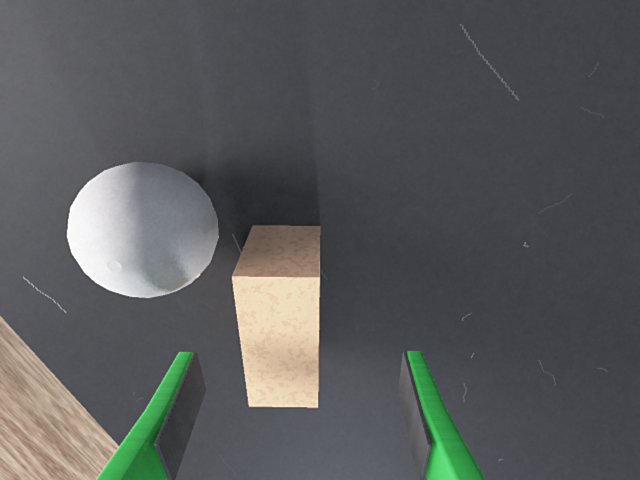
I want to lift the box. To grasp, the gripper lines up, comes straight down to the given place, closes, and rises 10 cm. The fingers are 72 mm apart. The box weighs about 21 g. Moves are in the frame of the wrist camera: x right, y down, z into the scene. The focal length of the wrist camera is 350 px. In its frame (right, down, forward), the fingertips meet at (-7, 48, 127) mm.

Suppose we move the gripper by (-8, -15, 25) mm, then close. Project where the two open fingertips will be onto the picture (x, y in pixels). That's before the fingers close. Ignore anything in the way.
(202, 314) and (367, 314)

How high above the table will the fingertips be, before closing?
21 mm

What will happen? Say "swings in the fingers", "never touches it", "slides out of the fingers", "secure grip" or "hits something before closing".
secure grip

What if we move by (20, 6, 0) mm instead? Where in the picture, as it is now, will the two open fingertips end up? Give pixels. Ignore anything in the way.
(258, 388) and (456, 387)

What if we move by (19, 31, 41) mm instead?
(270, 403) and (420, 402)

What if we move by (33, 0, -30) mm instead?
(285, 412) and (546, 411)
